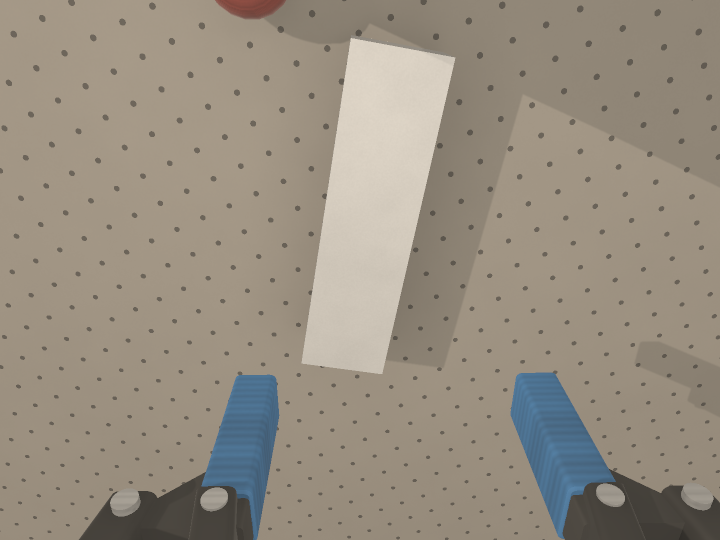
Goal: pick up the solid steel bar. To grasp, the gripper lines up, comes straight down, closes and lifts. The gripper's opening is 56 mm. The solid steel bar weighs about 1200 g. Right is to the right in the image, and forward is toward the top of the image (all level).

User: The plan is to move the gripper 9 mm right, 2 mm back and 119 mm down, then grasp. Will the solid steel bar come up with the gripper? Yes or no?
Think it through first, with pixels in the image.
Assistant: Open fingertips: (332, 225) and (459, 224)
Their height above the table: 16 mm
Way in: a finger hits the solid steel bar at (318, 249).
Answer: No

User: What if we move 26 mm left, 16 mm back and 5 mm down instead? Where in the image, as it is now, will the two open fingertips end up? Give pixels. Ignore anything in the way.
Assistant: (183, 435) and (399, 433)

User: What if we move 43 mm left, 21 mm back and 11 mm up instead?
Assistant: (96, 500) and (334, 498)

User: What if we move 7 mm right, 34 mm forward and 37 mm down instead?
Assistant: (313, 210) and (517, 209)

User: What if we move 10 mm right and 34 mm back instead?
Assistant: (323, 497) and (533, 495)

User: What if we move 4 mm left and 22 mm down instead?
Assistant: (273, 346) and (477, 344)

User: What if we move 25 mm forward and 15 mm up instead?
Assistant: (259, 341) and (549, 339)
